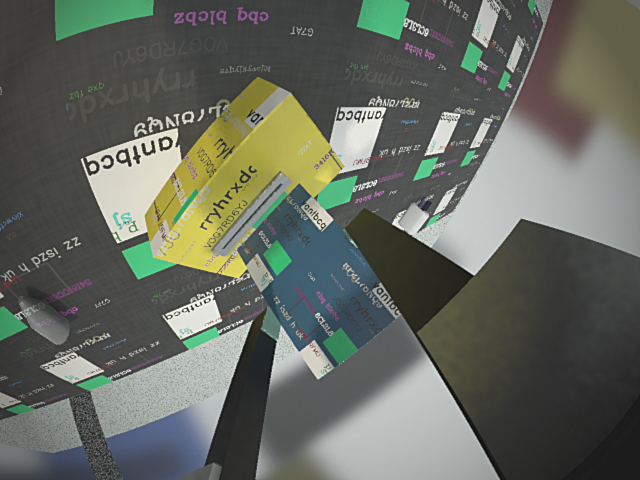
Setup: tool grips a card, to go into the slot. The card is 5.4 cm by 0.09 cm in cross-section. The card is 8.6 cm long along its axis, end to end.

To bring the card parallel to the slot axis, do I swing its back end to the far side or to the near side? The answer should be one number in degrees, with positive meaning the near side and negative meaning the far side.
0

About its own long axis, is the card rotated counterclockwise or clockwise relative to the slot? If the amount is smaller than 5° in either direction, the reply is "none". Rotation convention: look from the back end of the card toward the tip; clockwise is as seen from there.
none

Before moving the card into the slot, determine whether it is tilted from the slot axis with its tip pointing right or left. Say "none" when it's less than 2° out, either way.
none

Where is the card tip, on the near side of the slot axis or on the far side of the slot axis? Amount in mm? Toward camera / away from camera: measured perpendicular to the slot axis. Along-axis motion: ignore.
3 mm to the near side

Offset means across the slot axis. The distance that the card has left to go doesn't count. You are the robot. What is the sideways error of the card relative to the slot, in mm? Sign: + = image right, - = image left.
+8 mm

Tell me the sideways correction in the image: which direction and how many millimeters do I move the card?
Left, 8 mm

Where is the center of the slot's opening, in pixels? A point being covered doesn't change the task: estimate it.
(250, 217)

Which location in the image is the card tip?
(266, 217)

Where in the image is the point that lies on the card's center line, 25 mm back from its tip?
(288, 248)

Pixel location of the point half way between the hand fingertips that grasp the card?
(310, 275)

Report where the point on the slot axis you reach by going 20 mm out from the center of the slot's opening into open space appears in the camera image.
(265, 239)

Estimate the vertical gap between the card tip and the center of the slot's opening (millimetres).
10

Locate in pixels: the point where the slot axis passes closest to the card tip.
(258, 228)

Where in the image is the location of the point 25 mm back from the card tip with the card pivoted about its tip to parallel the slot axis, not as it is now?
(289, 247)

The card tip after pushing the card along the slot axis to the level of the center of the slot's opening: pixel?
(258, 207)

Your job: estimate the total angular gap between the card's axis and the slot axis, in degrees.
1
